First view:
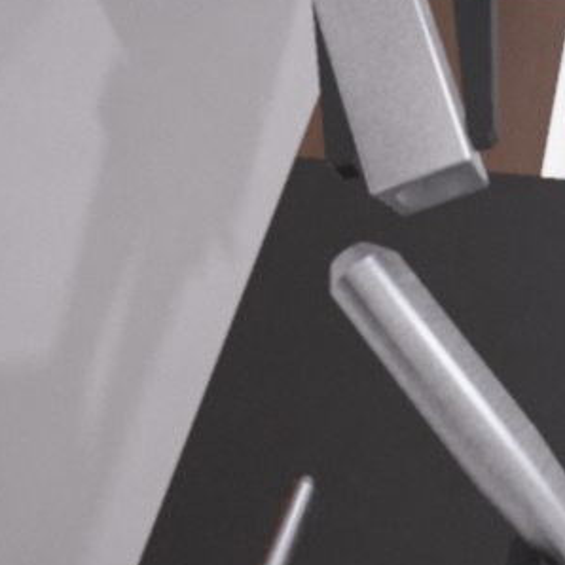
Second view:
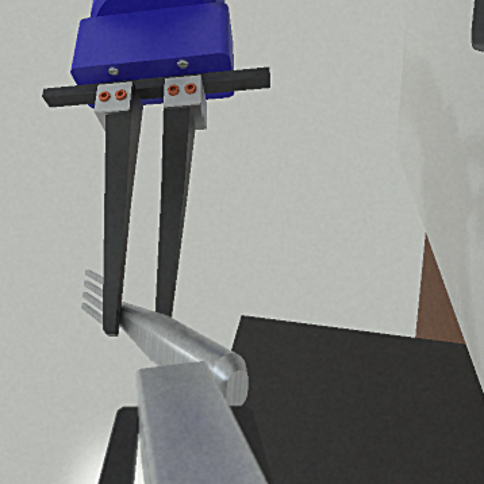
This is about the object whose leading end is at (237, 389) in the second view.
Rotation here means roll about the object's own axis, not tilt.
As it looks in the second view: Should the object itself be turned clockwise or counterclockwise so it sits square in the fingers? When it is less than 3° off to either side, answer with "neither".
Counterclockwise
